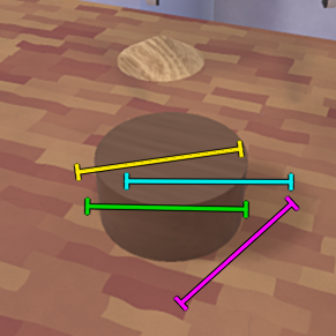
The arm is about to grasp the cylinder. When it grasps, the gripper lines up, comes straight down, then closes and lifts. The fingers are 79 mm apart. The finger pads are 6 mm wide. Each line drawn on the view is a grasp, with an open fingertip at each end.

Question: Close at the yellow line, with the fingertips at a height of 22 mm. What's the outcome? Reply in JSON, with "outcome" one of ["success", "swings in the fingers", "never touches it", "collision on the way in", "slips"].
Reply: {"outcome": "success"}
